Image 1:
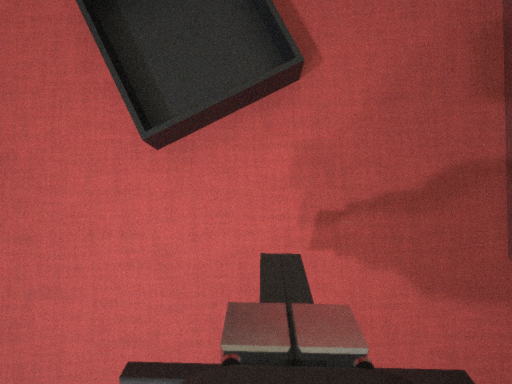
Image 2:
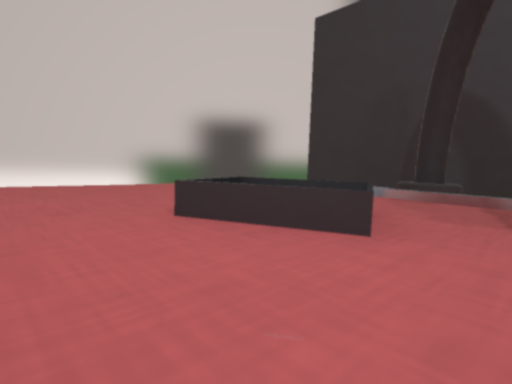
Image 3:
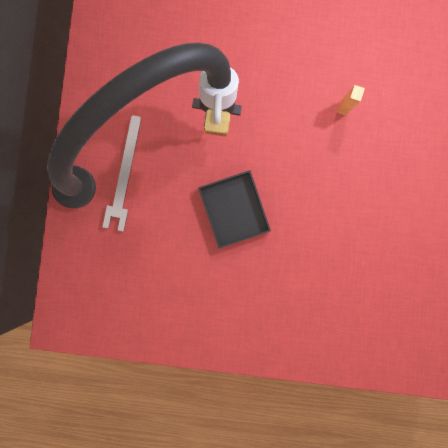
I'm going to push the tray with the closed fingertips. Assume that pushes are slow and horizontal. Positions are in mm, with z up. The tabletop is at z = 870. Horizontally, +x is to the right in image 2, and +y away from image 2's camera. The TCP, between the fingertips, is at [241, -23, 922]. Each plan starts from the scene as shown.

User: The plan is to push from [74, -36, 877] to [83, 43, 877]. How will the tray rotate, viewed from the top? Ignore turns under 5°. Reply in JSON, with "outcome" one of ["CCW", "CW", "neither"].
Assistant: {"outcome": "neither"}

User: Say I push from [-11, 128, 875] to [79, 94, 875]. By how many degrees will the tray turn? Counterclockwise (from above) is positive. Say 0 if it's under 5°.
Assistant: -26

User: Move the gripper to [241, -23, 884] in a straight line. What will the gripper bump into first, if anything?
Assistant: Nothing

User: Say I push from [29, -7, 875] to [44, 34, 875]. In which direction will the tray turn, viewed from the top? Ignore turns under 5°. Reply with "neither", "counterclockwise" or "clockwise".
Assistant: clockwise

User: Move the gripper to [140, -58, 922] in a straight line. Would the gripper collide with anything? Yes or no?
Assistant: No

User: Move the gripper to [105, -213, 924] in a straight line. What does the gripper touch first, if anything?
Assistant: The tall block

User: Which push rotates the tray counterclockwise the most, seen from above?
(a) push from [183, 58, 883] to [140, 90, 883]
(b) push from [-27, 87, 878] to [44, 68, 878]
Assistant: (a)
